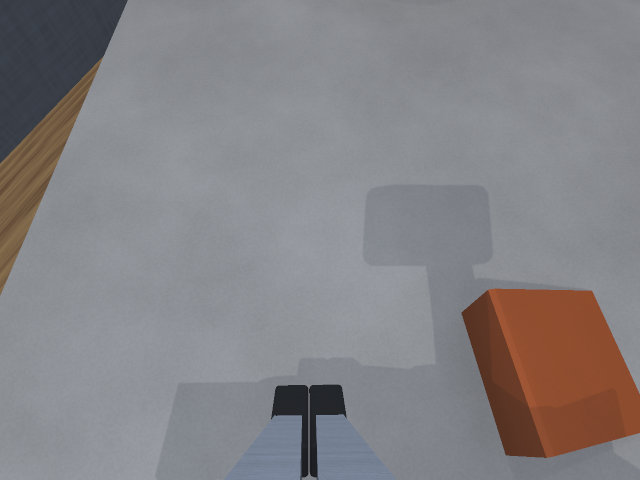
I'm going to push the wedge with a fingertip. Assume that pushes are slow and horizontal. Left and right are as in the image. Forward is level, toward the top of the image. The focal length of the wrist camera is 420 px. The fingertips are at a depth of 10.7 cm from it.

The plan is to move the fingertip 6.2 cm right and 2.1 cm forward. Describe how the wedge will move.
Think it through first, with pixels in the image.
The push goes from [308, 397] to [529, 318].
In the image, it goes mostly right.
The center of mass is at [545, 366]. Projected to the push's height, it's at [564, 360].
The push's line passes above the center of mass.
Pushing right, above the center of mass, turns it clockwise.
Answer: It slides, and turns clockwise by about 20° (seen from above).
